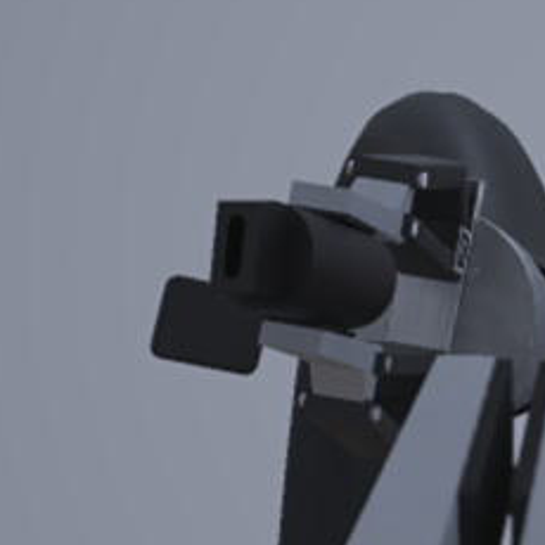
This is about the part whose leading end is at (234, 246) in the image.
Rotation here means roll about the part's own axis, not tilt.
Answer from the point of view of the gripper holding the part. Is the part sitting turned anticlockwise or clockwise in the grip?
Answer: clockwise
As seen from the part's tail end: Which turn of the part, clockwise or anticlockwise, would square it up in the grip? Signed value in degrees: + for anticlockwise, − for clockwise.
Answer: 7
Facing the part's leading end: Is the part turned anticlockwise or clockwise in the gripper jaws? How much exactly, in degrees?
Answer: anticlockwise, 7°
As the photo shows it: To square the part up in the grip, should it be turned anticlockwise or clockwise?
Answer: clockwise
